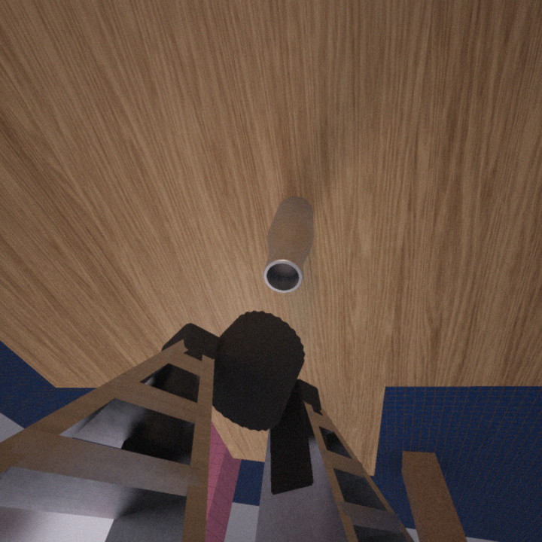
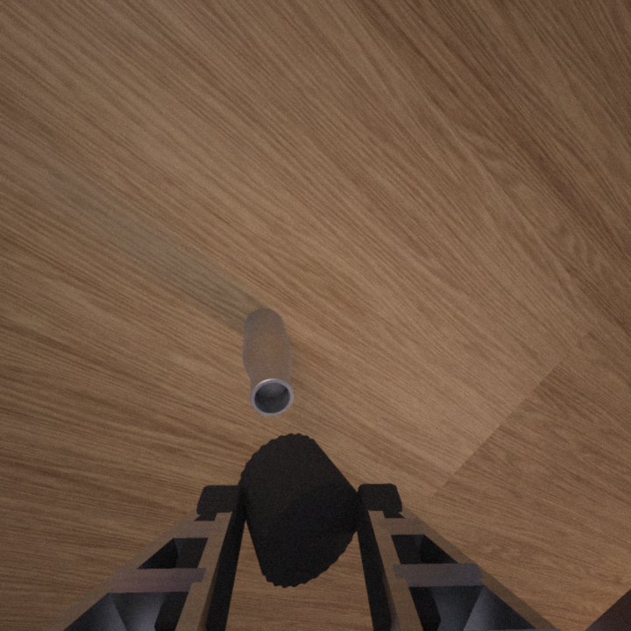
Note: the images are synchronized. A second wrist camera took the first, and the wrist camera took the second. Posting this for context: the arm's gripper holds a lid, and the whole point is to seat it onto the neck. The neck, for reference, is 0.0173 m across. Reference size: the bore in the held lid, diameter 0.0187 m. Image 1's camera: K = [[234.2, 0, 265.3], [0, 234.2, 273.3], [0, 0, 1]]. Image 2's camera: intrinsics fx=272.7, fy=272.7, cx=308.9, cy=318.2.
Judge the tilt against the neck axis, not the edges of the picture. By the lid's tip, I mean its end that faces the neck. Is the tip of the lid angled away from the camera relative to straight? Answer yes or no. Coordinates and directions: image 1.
yes

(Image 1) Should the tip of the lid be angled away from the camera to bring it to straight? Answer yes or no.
no

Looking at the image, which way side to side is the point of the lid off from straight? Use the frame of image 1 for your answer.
Right

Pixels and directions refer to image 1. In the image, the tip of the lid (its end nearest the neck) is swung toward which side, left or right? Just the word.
right

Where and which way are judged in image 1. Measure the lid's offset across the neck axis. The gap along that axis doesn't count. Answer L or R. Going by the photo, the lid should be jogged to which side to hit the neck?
R

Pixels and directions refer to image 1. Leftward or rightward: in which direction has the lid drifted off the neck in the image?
Leftward
